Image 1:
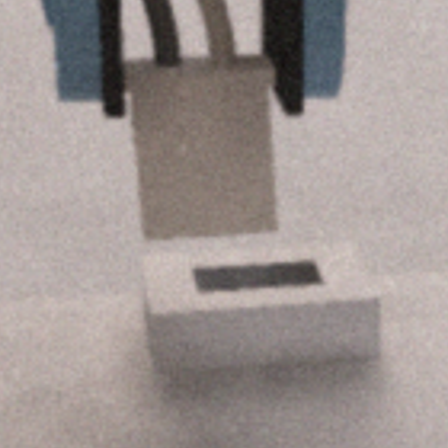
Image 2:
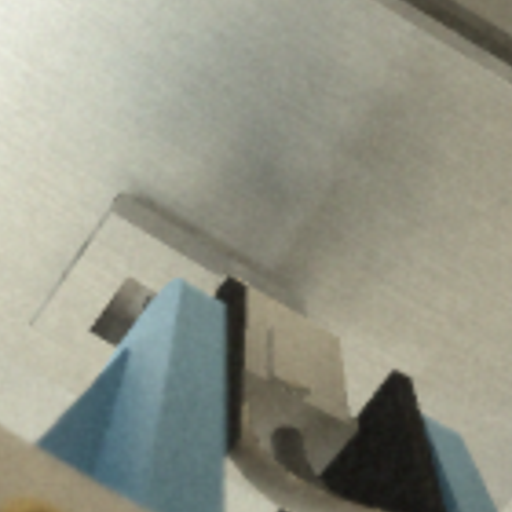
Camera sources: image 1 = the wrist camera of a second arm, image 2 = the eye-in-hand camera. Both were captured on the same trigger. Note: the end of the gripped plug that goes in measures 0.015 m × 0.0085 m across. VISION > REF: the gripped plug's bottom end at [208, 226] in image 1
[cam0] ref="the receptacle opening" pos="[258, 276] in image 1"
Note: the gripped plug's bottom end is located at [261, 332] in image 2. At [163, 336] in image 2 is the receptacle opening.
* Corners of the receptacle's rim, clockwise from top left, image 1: [191, 268], [314, 260], [325, 284], [197, 293]
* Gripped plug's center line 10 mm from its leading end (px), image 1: [202, 144]
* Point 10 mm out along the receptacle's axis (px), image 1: [255, 202]
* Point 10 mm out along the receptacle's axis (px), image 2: [155, 372]
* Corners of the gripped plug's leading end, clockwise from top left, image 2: [225, 270], [339, 336], [295, 390], [182, 326]
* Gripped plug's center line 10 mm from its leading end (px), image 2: [260, 376]
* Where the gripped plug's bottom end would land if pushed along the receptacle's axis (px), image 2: [261, 294]
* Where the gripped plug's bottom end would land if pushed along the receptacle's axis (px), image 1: [212, 312]
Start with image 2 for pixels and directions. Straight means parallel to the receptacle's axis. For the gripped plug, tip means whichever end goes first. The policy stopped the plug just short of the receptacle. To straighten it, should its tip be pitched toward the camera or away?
Its tip should be pitched away from the camera.
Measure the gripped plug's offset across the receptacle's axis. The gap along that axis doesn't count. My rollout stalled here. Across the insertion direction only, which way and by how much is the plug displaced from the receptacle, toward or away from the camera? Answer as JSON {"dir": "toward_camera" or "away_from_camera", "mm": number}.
{"dir": "toward_camera", "mm": 7.0}
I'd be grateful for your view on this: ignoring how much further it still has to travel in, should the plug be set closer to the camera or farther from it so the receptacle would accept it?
farther
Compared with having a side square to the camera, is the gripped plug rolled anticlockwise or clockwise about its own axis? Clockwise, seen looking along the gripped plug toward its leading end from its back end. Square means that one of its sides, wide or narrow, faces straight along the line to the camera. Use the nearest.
Clockwise
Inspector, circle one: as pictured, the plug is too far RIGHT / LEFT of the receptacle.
Right
